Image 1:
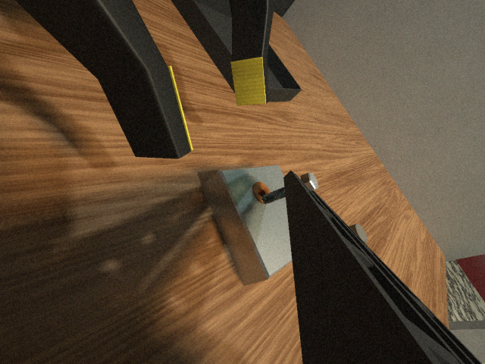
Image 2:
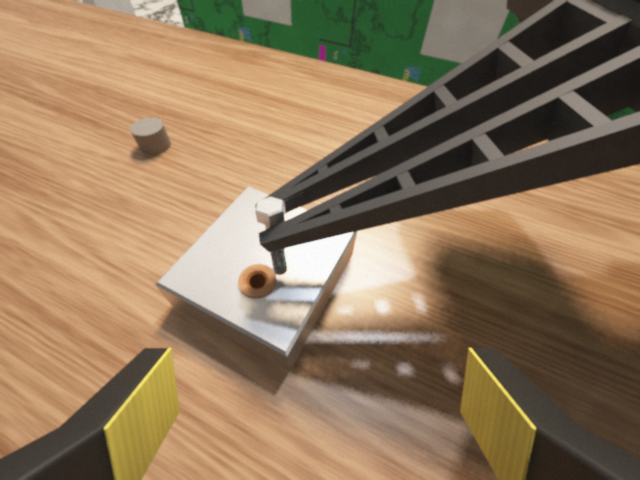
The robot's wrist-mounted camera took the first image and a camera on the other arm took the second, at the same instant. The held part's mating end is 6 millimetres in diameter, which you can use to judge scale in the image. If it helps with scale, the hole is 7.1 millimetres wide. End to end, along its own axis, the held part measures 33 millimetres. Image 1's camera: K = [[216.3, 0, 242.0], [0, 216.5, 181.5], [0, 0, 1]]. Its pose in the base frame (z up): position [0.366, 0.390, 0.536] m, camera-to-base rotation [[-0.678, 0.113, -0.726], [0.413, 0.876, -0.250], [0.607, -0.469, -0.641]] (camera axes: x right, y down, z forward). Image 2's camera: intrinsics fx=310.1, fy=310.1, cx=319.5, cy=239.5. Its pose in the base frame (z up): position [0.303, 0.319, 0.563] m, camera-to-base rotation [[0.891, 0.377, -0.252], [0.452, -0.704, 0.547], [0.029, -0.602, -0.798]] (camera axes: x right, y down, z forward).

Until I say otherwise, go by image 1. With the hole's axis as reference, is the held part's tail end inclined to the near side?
no
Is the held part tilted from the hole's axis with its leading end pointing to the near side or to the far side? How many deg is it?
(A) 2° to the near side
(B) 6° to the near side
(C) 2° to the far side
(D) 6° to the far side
B
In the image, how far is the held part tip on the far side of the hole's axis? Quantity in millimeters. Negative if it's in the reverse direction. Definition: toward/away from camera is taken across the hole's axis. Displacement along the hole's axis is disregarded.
-8.8
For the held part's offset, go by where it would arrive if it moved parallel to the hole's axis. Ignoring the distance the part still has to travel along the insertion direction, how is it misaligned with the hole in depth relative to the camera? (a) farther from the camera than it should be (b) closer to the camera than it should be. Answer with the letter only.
b
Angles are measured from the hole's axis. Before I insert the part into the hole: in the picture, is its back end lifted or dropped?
Dropped
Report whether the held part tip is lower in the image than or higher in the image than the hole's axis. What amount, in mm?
lower, 4.6 mm
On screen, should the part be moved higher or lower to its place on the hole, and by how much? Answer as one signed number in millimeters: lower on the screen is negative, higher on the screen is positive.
+4.6 mm
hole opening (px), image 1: (262, 192)
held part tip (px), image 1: (264, 200)
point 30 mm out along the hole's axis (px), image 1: (297, 169)
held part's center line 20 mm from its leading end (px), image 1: (292, 188)
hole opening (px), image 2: (257, 279)
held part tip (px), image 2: (280, 270)
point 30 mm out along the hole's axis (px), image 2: (245, 235)
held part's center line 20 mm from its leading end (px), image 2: (274, 233)
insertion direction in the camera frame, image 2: [-0.03, 0.60, 0.80]
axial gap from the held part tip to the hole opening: 4.5 mm
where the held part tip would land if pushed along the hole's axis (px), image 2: (281, 275)
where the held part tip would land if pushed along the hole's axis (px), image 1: (259, 202)
